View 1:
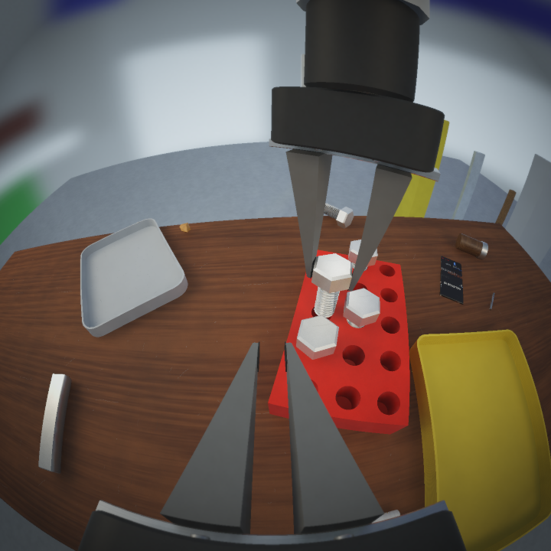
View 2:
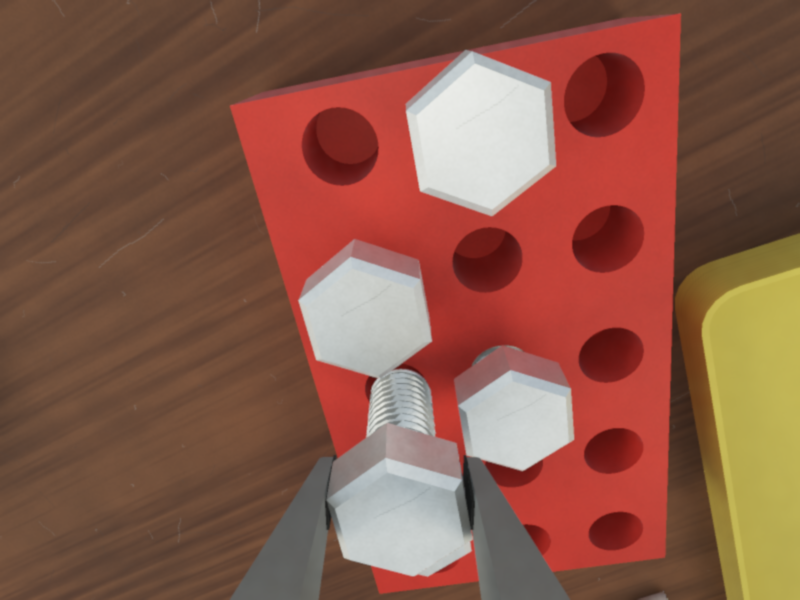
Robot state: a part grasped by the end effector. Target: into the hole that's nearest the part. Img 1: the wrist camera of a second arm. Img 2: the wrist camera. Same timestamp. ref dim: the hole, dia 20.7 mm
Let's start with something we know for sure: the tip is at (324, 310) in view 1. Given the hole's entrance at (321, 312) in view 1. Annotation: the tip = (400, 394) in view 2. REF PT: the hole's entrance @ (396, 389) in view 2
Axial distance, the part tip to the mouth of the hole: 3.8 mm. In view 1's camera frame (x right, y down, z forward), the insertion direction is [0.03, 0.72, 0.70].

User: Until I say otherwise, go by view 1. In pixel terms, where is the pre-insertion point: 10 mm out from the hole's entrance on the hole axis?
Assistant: (323, 306)
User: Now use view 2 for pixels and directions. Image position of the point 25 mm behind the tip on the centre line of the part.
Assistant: (400, 441)
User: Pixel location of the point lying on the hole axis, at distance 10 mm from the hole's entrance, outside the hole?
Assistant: (396, 408)
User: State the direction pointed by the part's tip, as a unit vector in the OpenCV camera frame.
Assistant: [0.00, -0.38, 0.92]
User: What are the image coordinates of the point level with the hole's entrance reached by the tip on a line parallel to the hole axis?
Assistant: (400, 387)
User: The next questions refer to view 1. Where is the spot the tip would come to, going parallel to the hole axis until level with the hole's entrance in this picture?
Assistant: (323, 312)
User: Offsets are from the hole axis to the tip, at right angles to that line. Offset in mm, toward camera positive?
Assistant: -0.7 mm
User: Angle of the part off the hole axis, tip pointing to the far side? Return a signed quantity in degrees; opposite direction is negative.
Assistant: -3
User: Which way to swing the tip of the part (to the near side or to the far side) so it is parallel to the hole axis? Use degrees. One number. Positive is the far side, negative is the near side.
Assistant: 3
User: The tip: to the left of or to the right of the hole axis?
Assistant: Right
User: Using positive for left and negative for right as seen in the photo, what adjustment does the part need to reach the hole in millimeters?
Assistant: +1.7 mm
